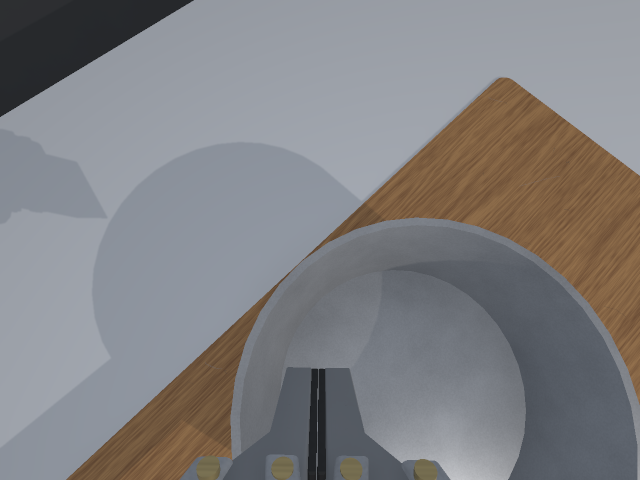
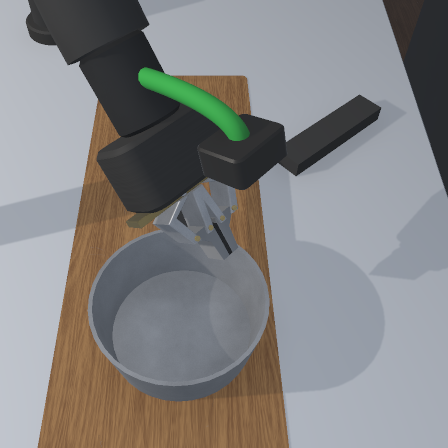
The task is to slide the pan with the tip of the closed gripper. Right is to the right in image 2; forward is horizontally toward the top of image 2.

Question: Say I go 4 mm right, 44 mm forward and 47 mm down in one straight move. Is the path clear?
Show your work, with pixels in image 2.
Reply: Path of the gripper's tip: (223, 252) to (226, 243)
Height above the table: 90 mm to 43 mm
After 33 mm, a finger hits the pan at (224, 240).
Answer: No
